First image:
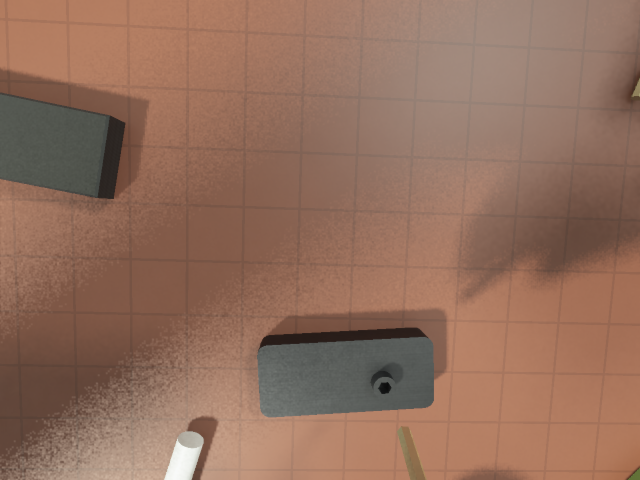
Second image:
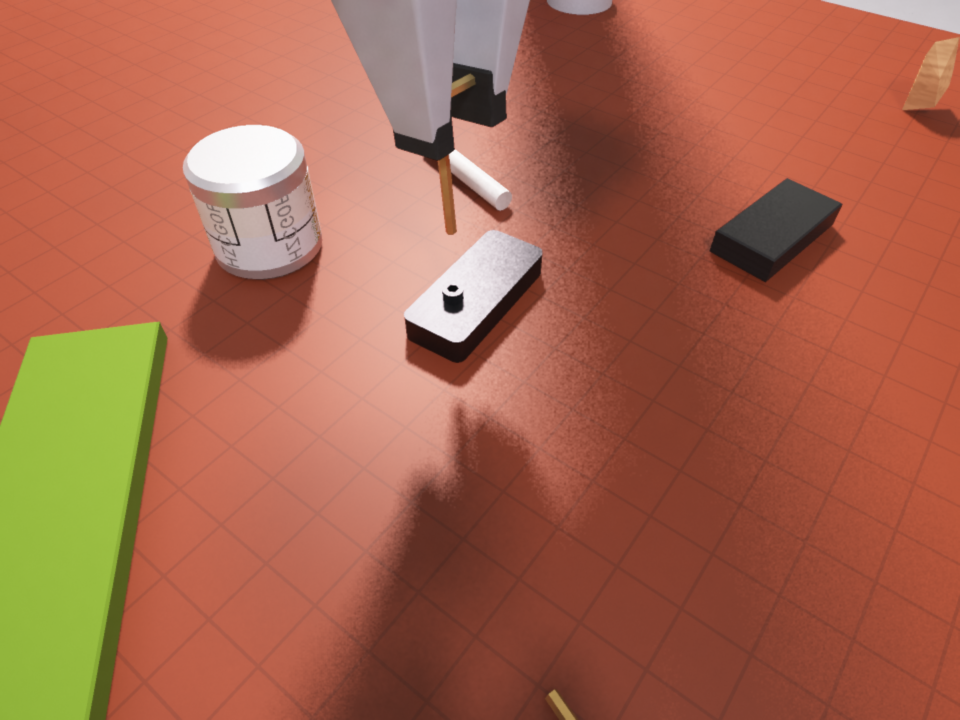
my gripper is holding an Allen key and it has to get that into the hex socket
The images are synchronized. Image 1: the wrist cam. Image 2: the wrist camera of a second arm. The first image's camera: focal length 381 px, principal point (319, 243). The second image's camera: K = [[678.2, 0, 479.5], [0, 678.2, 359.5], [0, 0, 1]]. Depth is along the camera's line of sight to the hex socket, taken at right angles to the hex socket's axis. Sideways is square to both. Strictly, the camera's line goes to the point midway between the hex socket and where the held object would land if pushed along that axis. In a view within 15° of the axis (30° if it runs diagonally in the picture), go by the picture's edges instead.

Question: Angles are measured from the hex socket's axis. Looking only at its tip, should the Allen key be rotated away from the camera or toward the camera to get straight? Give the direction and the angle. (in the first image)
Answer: Away from the camera, 4.9°

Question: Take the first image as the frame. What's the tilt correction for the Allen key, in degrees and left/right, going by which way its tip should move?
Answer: 5.3° left

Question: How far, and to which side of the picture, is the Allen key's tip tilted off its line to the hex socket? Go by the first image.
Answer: 5.3° to the right
